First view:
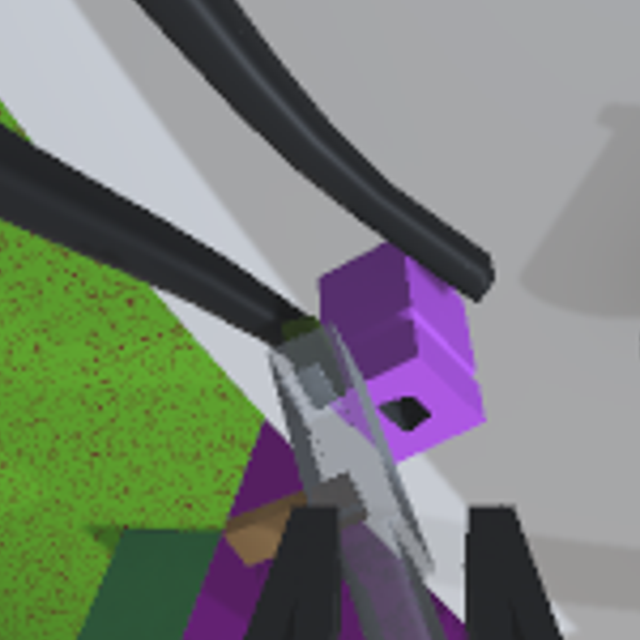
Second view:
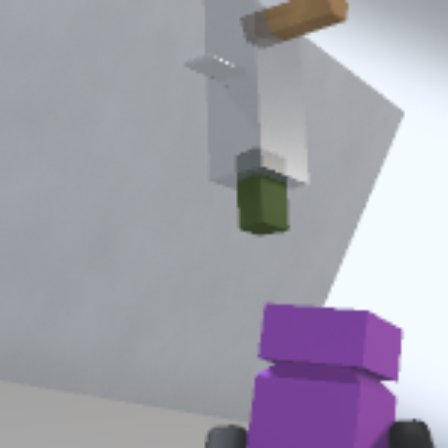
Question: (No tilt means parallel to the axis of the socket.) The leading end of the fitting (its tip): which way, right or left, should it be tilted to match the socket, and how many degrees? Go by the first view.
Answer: Right, 10°
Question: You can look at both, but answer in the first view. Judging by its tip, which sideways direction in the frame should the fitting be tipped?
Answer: Right
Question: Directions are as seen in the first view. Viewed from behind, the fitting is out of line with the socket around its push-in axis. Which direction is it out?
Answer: Clockwise
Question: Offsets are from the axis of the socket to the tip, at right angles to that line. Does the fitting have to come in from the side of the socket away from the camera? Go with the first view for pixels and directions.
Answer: No
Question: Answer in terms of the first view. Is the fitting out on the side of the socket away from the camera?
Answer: No
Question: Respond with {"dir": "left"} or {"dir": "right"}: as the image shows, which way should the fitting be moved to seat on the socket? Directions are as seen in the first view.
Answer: {"dir": "right"}
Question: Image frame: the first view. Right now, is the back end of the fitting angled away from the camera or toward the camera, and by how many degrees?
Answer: Toward the camera, 5 degrees
